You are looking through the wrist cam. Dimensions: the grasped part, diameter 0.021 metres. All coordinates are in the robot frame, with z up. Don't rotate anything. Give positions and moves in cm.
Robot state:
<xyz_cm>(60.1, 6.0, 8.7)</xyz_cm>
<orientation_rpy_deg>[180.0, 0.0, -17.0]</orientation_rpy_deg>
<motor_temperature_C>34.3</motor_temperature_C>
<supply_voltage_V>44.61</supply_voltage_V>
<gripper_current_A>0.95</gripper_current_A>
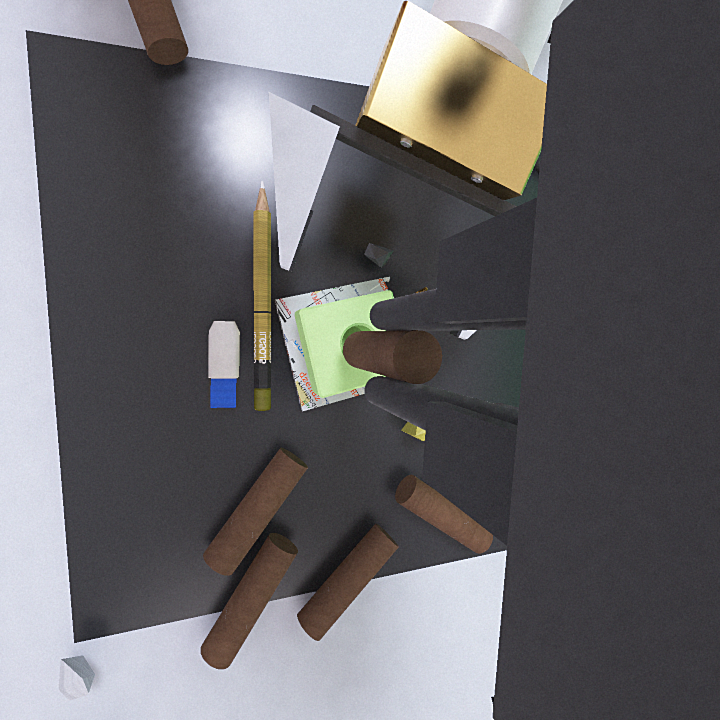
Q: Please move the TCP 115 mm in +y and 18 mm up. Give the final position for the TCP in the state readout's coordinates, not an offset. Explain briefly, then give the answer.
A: Now at (60.1, 6.0, 8.7)
Move by (0.0, 11.5, 1.8)
x: 60.1 + 0.0 = 60.1
y: 6.0 + 11.5 = 17.5
z: 8.7 + 1.8 = 10.5
So: (60.1, 17.5, 10.5)
